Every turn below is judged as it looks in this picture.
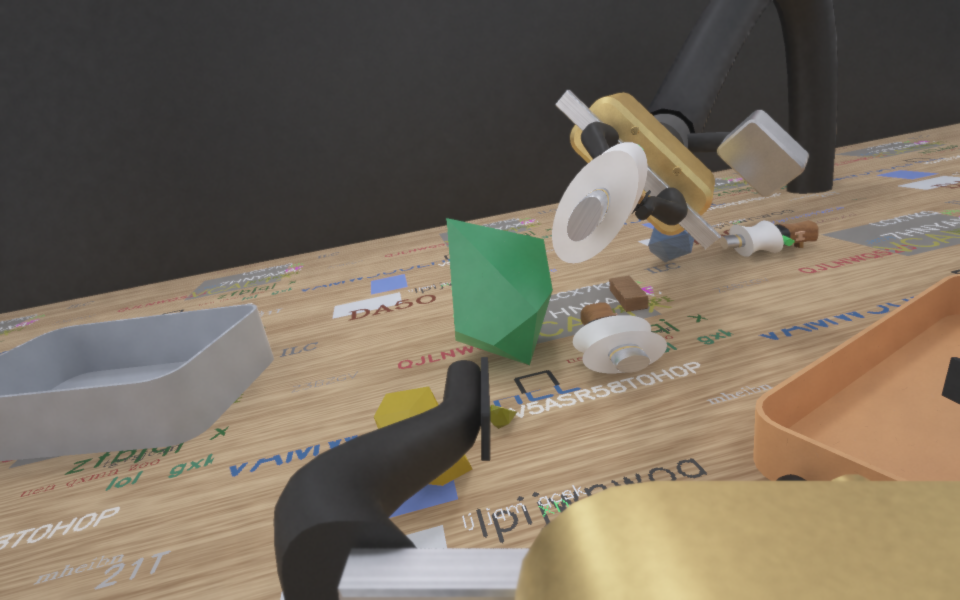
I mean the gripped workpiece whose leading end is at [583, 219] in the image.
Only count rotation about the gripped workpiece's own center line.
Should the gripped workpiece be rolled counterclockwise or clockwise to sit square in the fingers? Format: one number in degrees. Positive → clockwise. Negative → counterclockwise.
+14

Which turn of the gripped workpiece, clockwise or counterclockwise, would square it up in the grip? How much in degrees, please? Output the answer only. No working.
Clockwise, 14°
